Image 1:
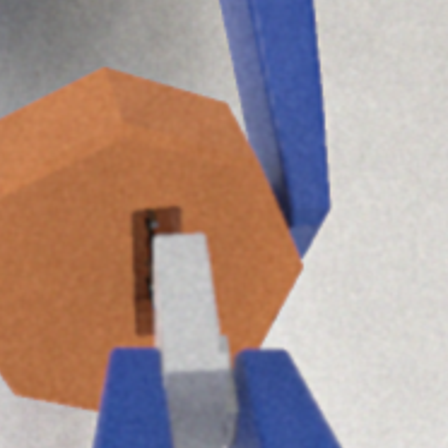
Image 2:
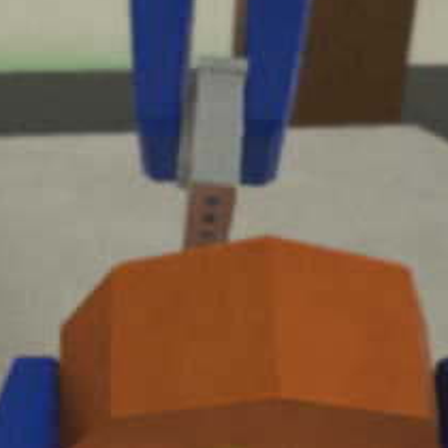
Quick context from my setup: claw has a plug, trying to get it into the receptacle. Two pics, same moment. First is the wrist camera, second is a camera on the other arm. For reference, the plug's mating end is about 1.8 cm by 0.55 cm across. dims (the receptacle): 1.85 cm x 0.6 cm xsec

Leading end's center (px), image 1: [178, 292]
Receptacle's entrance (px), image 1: [157, 273]
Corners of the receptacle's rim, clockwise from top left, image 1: [131, 210], [182, 205], [182, 332], [135, 337]
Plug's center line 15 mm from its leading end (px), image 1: [190, 395]
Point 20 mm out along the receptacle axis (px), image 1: [189, 376]
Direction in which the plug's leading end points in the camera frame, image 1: [-0.01, -0.72, 0.69]
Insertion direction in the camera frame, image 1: [-0.10, -0.57, 0.81]
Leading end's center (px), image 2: [207, 235]
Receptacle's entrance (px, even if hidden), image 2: [216, 310]
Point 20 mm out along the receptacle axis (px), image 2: [210, 165]
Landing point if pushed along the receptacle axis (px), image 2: [209, 300]
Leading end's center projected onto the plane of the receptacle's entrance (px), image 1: [165, 252]

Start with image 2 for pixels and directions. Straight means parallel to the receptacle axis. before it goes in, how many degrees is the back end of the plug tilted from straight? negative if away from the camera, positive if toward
-11°

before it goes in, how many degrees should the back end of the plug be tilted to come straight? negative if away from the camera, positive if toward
+11°

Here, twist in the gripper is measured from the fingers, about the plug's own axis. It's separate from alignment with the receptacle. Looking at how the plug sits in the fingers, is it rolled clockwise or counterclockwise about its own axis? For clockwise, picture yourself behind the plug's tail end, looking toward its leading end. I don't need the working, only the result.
Counterclockwise

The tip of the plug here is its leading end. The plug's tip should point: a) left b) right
b

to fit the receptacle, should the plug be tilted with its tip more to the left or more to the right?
right

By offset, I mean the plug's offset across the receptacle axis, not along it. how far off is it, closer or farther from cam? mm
closer, 3.0 mm

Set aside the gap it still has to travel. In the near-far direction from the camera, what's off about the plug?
It's too near the camera.

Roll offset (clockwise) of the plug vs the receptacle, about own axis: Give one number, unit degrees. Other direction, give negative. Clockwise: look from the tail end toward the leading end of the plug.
-1
